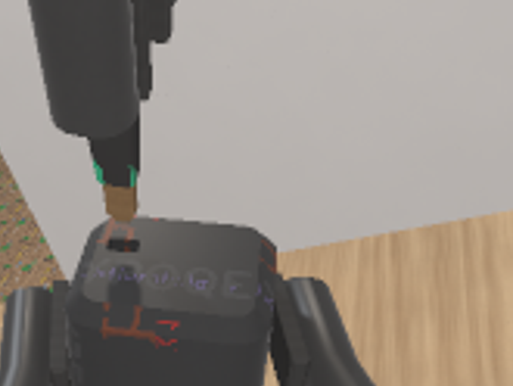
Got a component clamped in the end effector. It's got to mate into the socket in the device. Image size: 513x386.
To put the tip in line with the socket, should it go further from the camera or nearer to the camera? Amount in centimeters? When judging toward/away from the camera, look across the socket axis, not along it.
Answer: nearer, 0.18 cm
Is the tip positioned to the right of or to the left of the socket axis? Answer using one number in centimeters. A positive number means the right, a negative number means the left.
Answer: +0.01
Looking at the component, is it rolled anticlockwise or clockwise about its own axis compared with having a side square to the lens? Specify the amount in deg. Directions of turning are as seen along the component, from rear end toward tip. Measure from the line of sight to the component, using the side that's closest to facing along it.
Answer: Can't tell exactly from this view: somewhere between 38 degrees clockwise and 3 degrees anticlockwise. I'd look again from closer, or from another side.
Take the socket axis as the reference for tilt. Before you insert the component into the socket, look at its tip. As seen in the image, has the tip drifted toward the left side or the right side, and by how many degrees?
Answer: The right side, 3 degrees
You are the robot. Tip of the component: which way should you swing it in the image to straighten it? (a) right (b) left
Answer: b
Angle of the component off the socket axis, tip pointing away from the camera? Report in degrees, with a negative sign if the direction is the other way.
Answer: +16
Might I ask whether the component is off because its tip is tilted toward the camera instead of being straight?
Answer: No
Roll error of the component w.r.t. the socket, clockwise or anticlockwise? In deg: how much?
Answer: Hard to tell from this view: somewhere between 27 degrees clockwise and 14 degrees anticlockwise. A closer look or another angle would help.
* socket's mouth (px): [123, 245]
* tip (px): [123, 218]
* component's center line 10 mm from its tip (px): [117, 166]
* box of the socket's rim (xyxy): [104, 237, 141, 253]
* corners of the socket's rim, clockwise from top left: [108, 237], [141, 240], [137, 253], [104, 250]
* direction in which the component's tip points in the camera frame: [0.09, 0.54, 0.84]
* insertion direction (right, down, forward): [0.03, 0.76, 0.65]
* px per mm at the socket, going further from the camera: 4.5
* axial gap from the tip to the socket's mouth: 0.30 cm
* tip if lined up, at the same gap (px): [122, 226]
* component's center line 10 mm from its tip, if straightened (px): [121, 151]
